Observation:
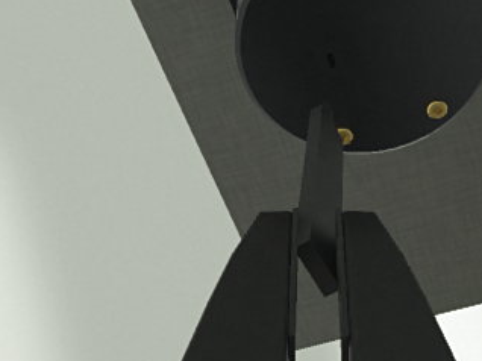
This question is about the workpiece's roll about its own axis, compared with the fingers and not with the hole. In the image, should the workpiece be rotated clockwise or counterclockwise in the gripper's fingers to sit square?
clockwise

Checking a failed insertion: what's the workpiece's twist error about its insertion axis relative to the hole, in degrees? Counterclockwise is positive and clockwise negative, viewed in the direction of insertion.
12°

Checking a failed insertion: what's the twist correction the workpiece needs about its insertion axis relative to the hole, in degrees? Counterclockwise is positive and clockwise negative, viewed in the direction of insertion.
-12°

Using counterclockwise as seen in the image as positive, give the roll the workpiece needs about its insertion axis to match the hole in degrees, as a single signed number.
-12

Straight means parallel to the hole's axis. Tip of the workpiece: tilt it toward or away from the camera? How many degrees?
Toward, 13°

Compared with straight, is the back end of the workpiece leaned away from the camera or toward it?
Toward the camera

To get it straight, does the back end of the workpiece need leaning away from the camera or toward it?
Away from the camera

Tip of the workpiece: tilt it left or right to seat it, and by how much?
Left by 3°

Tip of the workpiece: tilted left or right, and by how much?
Right by 3°

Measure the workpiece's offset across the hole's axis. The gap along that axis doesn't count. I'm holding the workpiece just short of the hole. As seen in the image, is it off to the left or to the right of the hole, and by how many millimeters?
To the left, 2.3 mm
